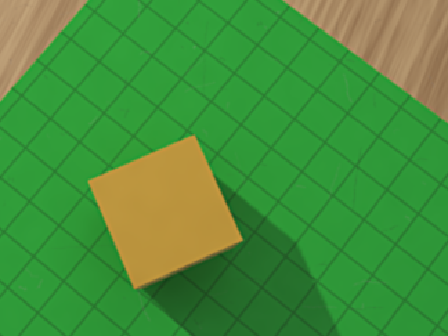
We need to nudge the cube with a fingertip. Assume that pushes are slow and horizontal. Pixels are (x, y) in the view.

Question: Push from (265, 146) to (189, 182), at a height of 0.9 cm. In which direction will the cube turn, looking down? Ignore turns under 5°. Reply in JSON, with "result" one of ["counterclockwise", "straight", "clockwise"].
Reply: {"result": "counterclockwise"}
